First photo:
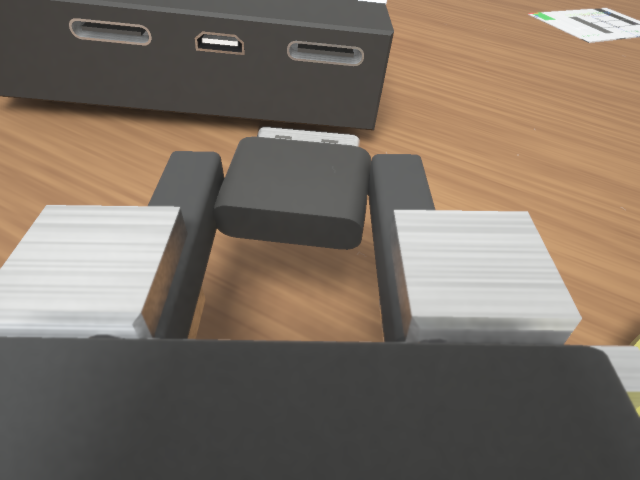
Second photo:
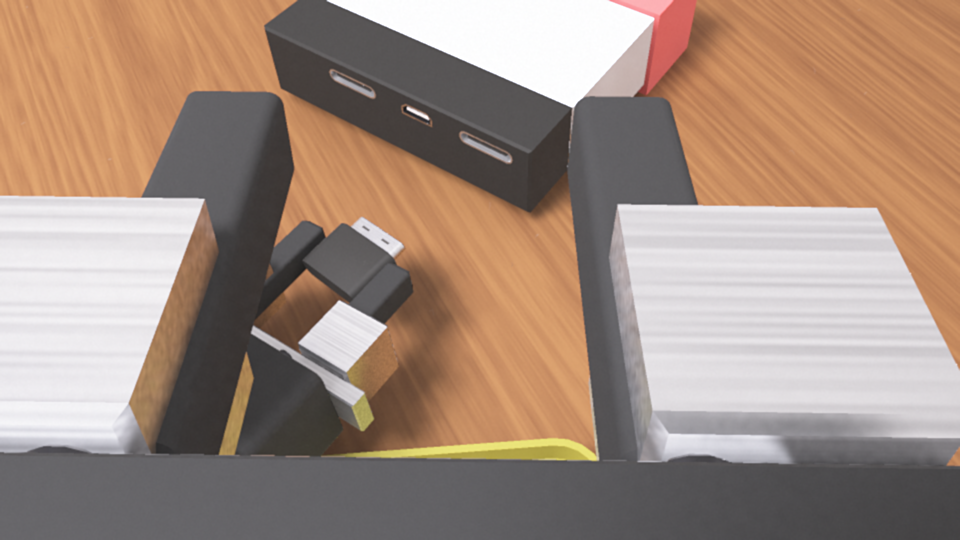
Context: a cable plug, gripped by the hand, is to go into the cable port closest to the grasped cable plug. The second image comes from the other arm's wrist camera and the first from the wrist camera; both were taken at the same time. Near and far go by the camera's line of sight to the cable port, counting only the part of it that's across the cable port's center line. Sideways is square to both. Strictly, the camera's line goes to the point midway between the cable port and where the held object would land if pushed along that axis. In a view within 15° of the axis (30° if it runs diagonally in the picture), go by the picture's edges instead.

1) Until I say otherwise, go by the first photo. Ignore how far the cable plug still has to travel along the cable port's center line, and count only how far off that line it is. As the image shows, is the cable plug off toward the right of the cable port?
No
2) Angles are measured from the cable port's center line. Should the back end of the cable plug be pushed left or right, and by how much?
Right, 7°
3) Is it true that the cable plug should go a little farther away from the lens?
Yes
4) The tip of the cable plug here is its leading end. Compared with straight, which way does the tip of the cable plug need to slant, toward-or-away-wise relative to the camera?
Away from the camera
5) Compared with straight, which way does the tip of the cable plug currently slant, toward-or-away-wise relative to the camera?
Toward the camera
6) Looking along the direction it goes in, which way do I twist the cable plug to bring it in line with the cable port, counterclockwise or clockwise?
Twist it 5° clockwise.
